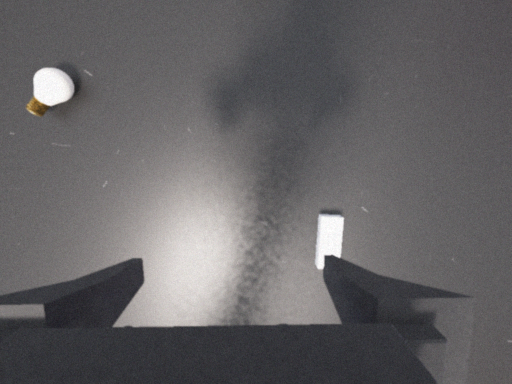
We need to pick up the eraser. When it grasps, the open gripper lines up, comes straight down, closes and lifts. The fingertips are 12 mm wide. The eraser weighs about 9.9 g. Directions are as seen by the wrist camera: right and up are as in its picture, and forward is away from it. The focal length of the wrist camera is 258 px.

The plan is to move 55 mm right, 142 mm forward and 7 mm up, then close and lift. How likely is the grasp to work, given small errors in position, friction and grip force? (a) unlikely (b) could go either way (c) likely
b
